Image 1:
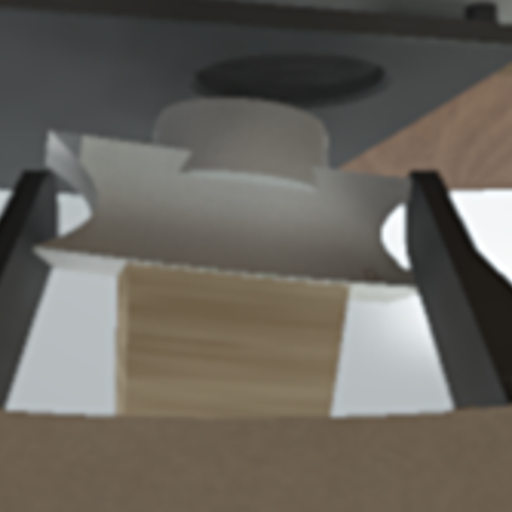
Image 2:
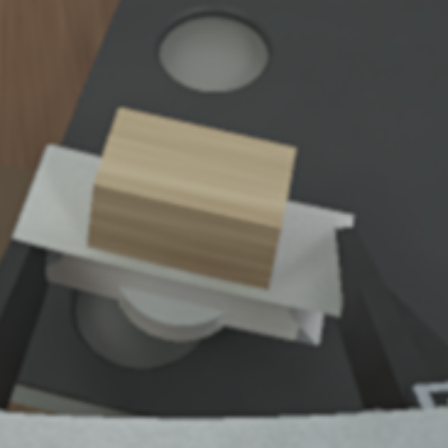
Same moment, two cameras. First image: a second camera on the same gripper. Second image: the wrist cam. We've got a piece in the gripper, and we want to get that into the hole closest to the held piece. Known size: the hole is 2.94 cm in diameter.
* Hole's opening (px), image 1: (290, 84)
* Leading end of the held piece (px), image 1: (241, 125)
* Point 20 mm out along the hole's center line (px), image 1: (292, 213)
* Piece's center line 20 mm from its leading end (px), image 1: (231, 253)
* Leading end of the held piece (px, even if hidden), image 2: (179, 280)
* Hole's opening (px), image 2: (143, 300)
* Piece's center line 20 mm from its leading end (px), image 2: (185, 239)
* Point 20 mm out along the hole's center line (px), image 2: (137, 257)
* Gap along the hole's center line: 6 mm
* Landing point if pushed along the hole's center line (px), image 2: (179, 292)
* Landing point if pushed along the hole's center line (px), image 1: (241, 87)
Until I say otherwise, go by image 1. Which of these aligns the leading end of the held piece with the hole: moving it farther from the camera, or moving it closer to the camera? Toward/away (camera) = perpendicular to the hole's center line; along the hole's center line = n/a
Closer
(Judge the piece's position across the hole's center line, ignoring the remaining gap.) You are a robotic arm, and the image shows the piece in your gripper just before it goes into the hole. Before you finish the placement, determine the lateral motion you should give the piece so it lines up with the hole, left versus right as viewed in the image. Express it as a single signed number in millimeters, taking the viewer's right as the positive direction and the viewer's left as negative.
+8 mm
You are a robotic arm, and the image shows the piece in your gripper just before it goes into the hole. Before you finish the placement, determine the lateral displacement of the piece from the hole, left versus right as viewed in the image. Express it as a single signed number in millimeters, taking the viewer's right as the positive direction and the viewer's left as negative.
-8 mm
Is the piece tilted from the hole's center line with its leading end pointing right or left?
Right
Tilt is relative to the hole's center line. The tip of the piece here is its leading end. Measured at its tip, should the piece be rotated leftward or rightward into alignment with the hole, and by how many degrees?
Leftward, 4.1°
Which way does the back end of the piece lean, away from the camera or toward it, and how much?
Toward the camera, 3.7 degrees.
